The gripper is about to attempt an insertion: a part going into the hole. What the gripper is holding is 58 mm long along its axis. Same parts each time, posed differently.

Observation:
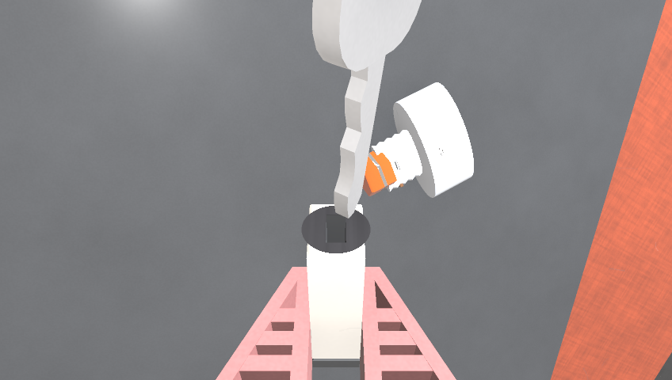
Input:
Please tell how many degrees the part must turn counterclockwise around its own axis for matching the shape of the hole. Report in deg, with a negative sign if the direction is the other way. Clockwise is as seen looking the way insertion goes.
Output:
+30

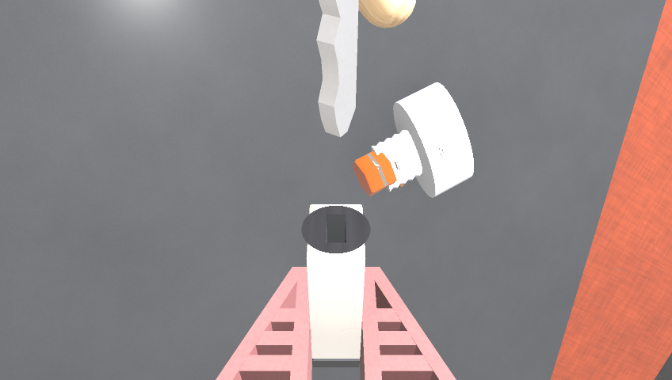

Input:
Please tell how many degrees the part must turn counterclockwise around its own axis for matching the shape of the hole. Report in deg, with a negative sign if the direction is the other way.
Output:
+33

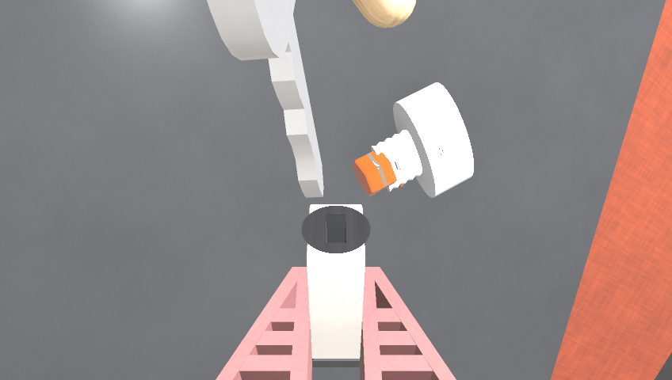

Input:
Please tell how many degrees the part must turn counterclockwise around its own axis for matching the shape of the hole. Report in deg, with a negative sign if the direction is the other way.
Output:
+3

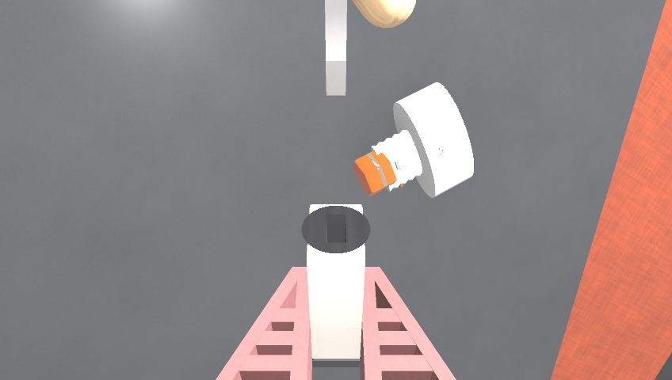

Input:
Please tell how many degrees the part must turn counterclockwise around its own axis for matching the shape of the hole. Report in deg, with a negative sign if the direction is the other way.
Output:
0

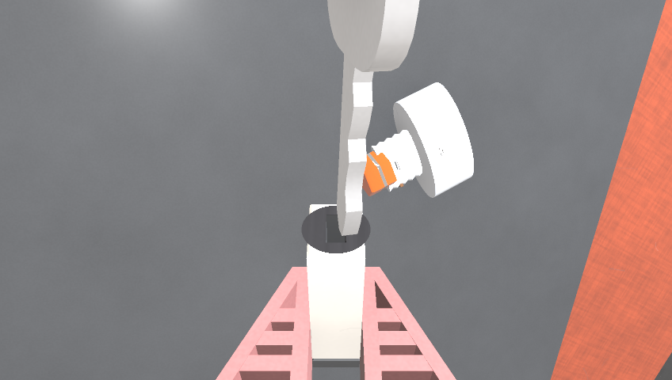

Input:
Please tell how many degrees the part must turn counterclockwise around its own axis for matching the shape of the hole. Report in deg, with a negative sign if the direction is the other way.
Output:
-13
